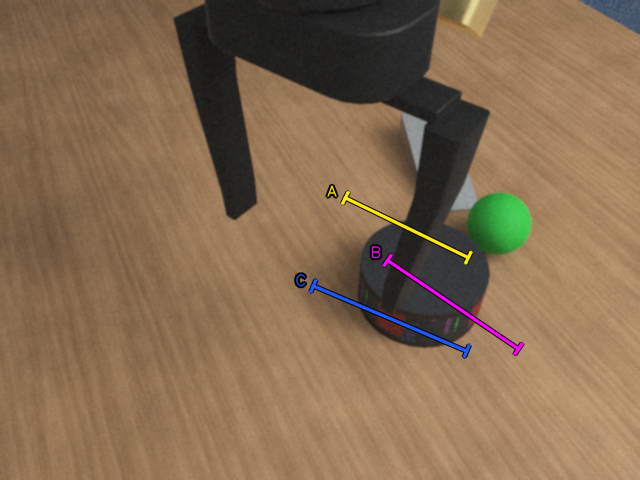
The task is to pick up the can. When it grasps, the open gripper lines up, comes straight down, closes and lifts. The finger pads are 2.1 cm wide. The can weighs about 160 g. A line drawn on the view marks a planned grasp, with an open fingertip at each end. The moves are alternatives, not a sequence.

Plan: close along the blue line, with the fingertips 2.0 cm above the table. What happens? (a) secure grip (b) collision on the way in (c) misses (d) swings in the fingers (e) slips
e

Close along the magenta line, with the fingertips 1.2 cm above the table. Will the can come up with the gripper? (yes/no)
no
